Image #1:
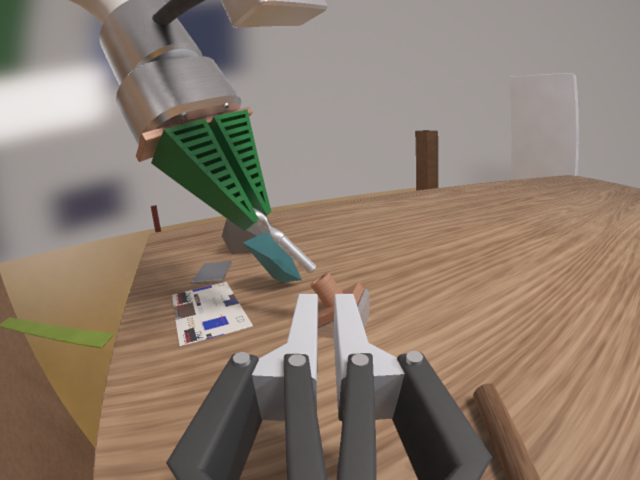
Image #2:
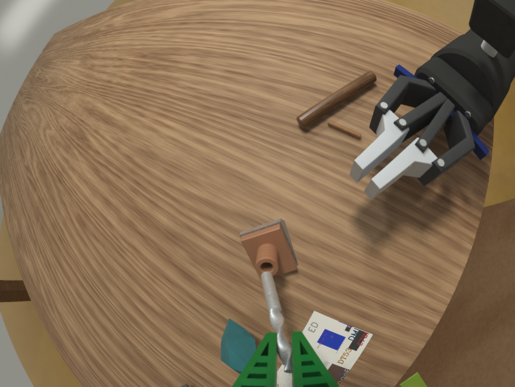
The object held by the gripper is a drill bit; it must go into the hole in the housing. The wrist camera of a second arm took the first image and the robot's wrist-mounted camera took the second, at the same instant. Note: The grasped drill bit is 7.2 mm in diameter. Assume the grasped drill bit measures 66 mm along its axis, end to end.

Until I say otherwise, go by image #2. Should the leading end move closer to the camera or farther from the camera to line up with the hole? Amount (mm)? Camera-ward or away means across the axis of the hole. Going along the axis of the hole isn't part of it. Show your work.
Image #2: leading end at (266, 274), hole at (266, 267)
Image #1: leading end at (313, 270), hole at (319, 278)
Let g be the gap along the axis, d the offset away from image #2's camera, and s the offset to the right in image #2
s ≈ 0.0 mm
In image #2 it looks 4.4 mm out along the axis: 0.62 g + 0.79 d = 4.4
In image #1 it looks 6.9 mm out along the axis: 0.98 g + 0.15 d - 0.11 s = 6.9
Solving: g = 7.0 mm, d = 0.0 mm
Final answer: 0.0 mm
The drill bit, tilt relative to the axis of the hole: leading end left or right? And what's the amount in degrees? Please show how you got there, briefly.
Leading end at (266, 274)
50 mm back along its center line: (282, 343)
If it were straight, that would be at (261, 341)
The difference has a component of 21.4 px right
At about 2.17 px/mm, that's 21.4 / 2.17 = 9.9 mm
Its rear end leans asin(9.9 / 50) = 11° that way, so its leading end points left
Final answer: 11° left
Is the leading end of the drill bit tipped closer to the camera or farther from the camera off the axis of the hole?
closer
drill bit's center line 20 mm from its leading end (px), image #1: (290, 248)
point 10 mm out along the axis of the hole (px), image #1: (310, 266)
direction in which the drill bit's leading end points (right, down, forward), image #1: [0.70, 0.69, 0.17]
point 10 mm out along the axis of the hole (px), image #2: (266, 277)
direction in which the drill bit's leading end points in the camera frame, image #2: [-0.13, -0.38, 0.92]
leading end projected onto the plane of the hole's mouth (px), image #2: (266, 268)
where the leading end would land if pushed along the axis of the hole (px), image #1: (319, 278)
